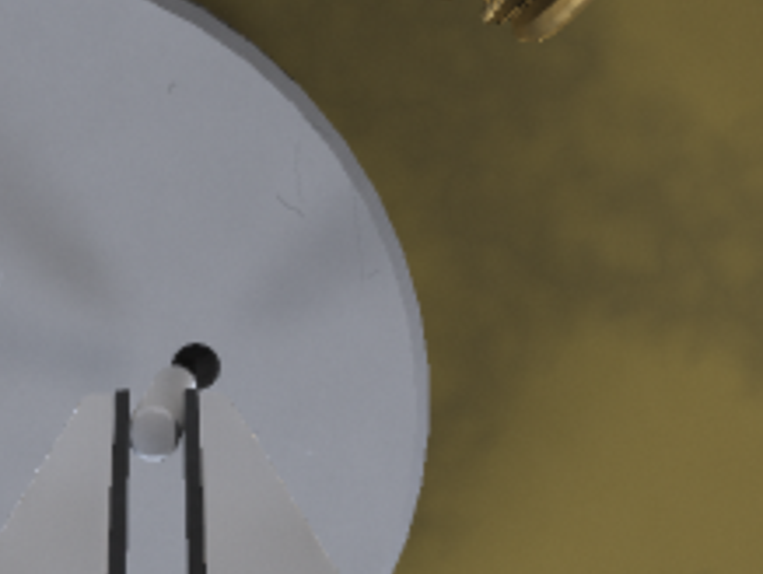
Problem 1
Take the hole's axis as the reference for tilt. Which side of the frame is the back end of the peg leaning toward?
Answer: Left

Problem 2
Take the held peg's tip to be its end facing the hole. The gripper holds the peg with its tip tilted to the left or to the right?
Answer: The tip is tilted to the right.

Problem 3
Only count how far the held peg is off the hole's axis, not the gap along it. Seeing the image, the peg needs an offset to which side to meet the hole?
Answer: The right

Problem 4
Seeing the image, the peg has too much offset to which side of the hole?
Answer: The left

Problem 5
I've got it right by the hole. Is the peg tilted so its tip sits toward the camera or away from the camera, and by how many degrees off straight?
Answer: Tip away from the camera, 9°

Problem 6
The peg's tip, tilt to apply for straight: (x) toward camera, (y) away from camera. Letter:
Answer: x
